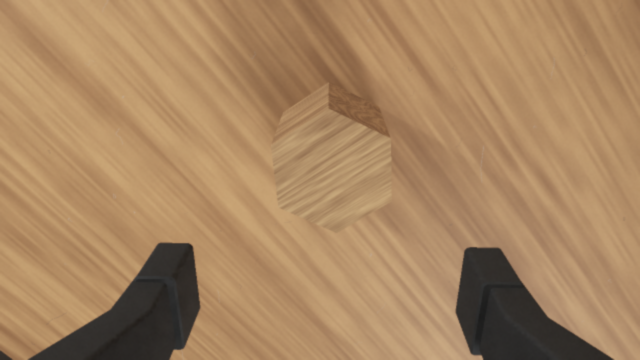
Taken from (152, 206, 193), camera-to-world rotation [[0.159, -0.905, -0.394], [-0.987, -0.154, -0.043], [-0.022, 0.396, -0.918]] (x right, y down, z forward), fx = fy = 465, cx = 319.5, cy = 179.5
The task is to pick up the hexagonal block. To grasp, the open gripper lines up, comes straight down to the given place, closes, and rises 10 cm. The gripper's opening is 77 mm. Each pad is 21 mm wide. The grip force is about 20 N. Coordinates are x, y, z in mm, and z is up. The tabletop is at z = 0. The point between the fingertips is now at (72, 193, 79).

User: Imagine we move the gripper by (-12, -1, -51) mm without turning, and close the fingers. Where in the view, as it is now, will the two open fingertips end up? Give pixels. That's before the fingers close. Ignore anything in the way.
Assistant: (231, 228) and (420, 230)

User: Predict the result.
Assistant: It slips out as the fingers close.

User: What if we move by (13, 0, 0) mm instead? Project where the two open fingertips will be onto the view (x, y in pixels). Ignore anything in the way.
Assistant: (198, 239) and (470, 243)

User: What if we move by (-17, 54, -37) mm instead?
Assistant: (79, 236) and (282, 239)

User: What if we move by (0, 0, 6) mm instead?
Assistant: (191, 290) and (464, 294)

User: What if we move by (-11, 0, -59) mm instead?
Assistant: (233, 215) and (416, 217)

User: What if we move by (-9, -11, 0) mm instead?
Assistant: (233, 307) and (487, 312)

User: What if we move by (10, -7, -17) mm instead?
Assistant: (234, 222) and (475, 226)
